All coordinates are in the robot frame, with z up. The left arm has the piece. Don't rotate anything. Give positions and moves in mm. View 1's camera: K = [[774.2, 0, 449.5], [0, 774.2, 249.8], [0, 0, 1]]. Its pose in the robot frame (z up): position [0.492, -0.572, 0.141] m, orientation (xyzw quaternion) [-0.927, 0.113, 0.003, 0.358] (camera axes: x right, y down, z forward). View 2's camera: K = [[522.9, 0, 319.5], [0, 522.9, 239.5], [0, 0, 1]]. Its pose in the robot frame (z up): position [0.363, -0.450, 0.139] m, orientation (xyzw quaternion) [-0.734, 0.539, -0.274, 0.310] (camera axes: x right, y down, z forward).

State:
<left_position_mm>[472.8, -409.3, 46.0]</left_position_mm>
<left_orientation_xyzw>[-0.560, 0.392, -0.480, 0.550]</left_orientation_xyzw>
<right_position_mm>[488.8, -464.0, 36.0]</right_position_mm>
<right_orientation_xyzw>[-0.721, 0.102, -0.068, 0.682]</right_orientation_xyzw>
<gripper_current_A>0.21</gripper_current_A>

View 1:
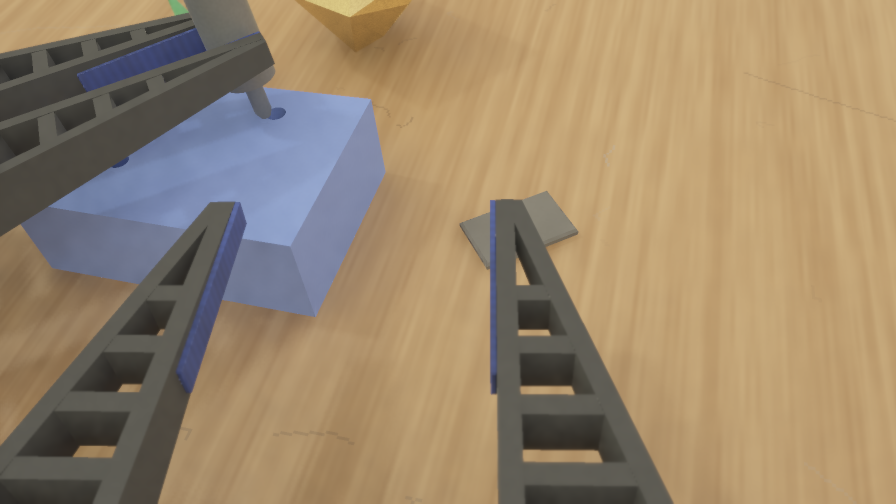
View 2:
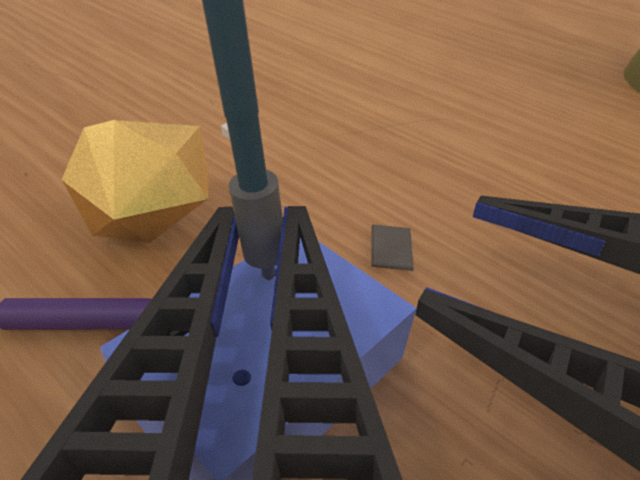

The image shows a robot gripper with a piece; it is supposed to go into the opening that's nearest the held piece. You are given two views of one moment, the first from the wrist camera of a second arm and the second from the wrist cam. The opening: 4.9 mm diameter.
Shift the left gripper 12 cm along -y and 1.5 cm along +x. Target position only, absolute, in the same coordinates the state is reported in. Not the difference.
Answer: [487.8, -529.3, 46.0]
